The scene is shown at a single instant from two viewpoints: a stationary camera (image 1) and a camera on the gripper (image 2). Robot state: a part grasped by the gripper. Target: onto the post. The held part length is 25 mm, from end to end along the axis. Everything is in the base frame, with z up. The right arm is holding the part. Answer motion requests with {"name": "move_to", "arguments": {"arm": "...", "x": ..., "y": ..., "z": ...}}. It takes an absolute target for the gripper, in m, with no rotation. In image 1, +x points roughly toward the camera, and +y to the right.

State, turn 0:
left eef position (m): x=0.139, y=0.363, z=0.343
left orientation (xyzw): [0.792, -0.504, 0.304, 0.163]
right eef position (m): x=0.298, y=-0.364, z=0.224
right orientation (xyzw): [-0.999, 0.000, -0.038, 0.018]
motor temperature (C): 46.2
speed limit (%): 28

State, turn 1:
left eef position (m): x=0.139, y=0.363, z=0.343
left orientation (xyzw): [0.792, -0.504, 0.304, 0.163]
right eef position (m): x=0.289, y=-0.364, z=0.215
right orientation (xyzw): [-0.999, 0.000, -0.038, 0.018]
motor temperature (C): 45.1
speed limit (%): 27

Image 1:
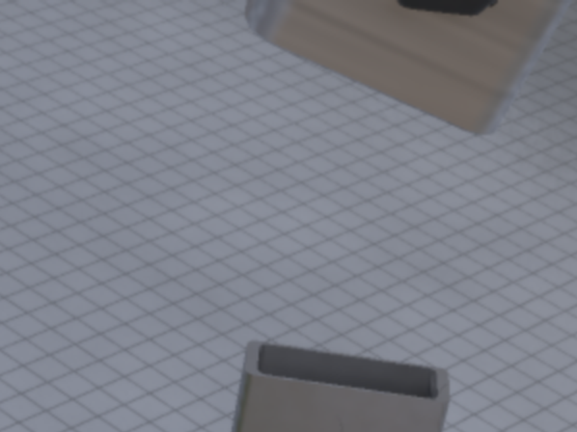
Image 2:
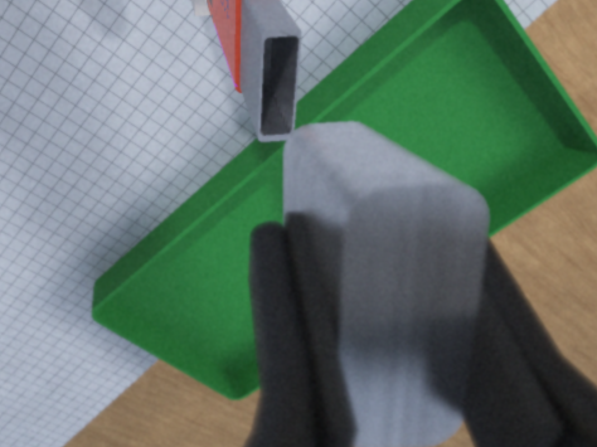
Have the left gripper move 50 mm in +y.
{"name": "move_to", "arguments": {"arm": "left", "x": 0.139, "y": 0.413, "z": 0.343}}
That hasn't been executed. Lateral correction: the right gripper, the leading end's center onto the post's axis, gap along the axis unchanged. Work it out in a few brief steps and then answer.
Now at x=0.289, y=-0.364, z=0.215
Move by x=0.000, y=0.004, z=0.000
x: 0.289 + 0.000 = 0.289
y: -0.364 + 0.004 = -0.360
z: 0.215 + 0.000 = 0.215
Final answer: {"name": "move_to", "arguments": {"arm": "right", "x": 0.289, "y": -0.360, "z": 0.215}}
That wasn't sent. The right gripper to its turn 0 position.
{"name": "move_to", "arguments": {"arm": "right", "x": 0.298, "y": -0.364, "z": 0.224}}
